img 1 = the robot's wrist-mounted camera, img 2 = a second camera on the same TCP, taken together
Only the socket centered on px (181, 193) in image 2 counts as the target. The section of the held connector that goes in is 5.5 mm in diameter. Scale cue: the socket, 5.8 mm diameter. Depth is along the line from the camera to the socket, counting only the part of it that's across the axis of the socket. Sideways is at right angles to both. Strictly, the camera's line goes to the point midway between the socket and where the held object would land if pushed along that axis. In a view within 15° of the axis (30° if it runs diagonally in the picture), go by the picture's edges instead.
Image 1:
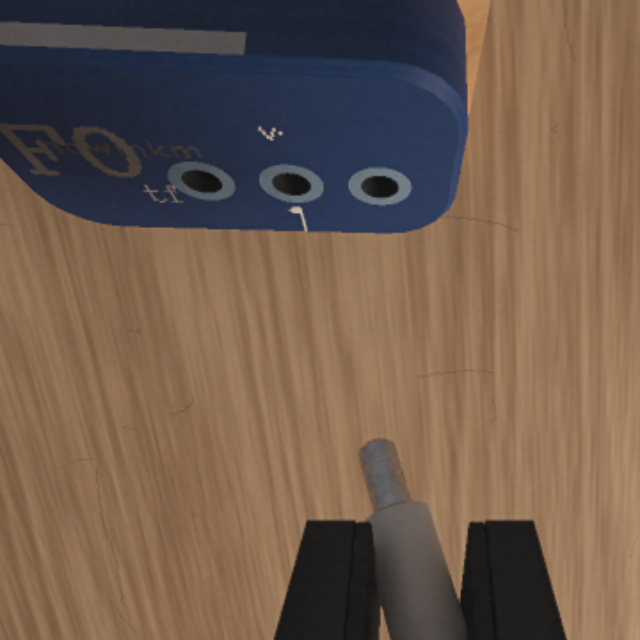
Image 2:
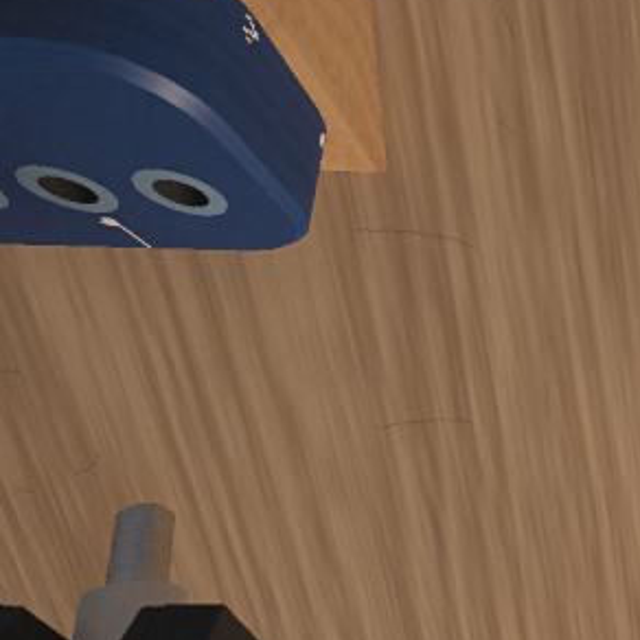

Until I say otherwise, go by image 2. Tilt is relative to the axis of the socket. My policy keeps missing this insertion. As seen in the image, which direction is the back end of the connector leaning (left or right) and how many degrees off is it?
Right, 4 degrees
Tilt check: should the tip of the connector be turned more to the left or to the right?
right
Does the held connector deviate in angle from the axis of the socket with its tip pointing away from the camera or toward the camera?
away
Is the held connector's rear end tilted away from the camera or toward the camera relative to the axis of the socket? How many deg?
toward, 22°
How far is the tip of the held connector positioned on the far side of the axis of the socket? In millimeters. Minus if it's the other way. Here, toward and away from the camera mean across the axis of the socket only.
5
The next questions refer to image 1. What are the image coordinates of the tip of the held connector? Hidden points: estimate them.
(375, 444)
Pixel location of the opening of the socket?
(379, 187)
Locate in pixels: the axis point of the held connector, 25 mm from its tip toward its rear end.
(425, 623)
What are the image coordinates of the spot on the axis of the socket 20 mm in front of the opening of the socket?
(377, 307)
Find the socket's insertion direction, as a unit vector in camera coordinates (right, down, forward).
[0.00, -0.96, 0.29]
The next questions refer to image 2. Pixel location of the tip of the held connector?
(146, 510)
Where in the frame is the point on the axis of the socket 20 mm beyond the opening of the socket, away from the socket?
(143, 342)
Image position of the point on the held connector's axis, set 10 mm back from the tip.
(136, 590)
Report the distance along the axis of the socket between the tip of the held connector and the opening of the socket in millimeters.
39 mm
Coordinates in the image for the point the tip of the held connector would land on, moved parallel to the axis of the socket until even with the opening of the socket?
(213, 222)
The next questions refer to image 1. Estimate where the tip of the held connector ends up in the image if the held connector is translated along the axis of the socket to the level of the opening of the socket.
(380, 210)
